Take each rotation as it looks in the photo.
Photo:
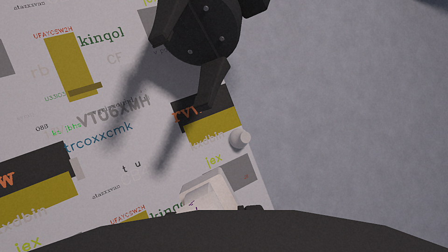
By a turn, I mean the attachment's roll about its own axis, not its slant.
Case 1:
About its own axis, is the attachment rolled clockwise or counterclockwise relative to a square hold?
counterclockwise
